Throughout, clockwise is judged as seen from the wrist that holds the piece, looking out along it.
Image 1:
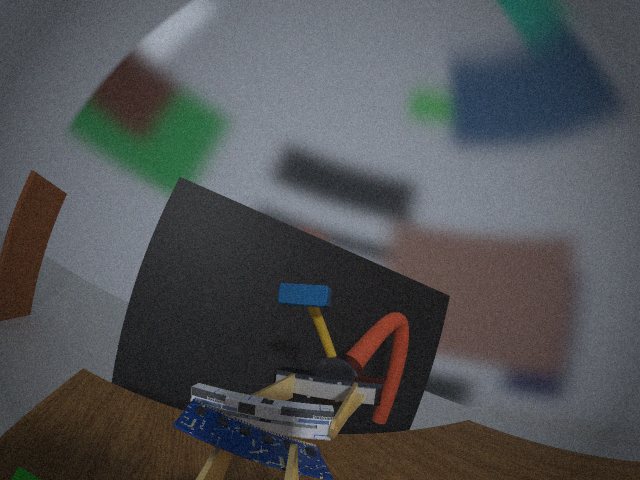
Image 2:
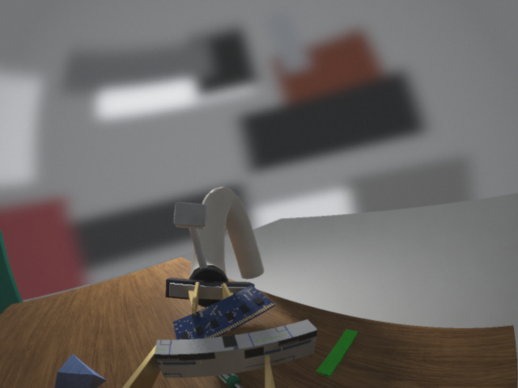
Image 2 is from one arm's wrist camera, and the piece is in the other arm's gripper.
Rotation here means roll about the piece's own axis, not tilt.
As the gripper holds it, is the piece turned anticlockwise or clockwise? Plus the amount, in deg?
clockwise, 24.6 deg
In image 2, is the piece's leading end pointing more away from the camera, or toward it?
toward
